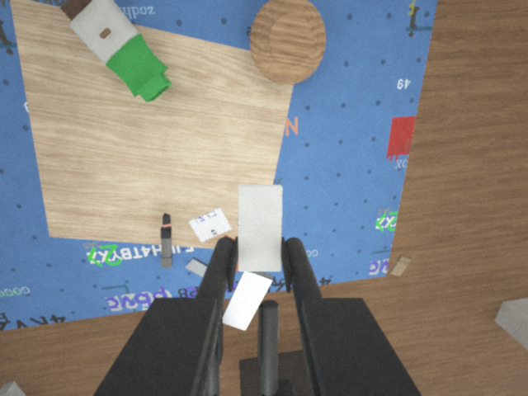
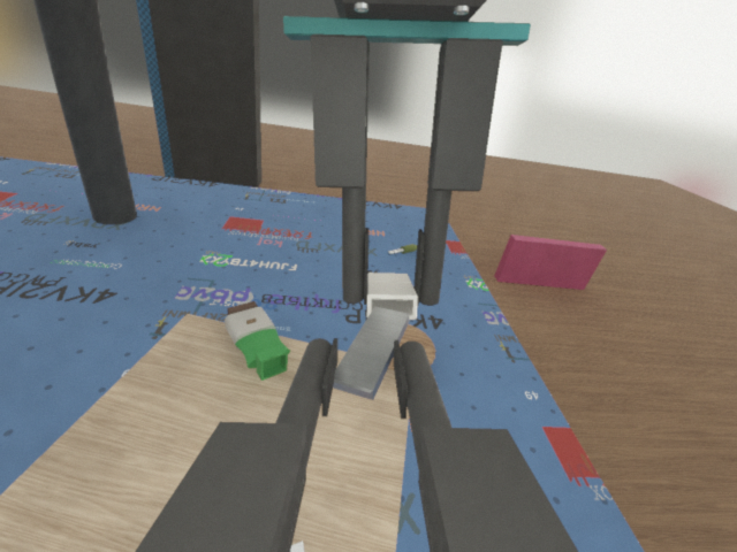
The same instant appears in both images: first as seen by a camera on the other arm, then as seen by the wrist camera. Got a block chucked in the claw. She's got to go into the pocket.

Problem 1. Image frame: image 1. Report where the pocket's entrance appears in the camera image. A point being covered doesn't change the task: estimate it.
[259, 267]

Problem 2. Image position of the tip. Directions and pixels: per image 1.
[259, 271]

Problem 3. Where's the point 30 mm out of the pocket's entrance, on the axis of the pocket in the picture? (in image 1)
[259, 315]

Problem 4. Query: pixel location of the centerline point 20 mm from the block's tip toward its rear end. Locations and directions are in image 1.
[247, 294]

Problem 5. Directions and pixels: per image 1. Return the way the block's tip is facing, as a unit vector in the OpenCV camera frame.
[0.37, -0.84, -0.40]

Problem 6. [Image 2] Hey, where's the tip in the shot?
[392, 313]

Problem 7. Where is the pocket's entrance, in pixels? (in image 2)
[392, 307]

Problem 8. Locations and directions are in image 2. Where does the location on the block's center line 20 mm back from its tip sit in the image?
[377, 340]

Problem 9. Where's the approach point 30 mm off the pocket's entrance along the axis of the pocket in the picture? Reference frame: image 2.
[396, 330]

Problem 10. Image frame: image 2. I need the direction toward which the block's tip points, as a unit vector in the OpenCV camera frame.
[0.37, -0.51, 0.77]

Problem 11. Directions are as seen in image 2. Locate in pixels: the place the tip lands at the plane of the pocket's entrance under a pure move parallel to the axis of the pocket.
[391, 310]

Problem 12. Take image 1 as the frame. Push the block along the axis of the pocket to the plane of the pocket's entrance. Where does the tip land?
[259, 266]

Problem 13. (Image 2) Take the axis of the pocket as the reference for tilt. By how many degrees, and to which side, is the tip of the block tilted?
25° to the right

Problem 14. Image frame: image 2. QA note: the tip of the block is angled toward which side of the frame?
Right

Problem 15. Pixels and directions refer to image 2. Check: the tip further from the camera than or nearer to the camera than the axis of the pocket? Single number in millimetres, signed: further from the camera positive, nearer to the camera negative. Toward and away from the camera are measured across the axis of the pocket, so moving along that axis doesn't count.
1.9

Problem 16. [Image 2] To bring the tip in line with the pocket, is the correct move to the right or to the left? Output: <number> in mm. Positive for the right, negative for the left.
0.5

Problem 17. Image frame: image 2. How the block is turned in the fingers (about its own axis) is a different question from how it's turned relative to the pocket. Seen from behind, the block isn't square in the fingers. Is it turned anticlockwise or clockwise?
anticlockwise

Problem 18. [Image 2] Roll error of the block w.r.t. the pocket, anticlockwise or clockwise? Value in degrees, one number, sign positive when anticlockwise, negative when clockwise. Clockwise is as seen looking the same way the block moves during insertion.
0

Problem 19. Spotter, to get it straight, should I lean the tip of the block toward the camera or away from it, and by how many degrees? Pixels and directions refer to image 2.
Away from the camera, 16°

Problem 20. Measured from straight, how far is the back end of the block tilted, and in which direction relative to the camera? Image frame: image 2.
16°, away from the camera

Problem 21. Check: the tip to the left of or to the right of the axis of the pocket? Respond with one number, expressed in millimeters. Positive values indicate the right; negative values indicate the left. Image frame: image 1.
-0.1

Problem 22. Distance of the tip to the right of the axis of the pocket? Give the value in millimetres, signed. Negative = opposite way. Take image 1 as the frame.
-0.1
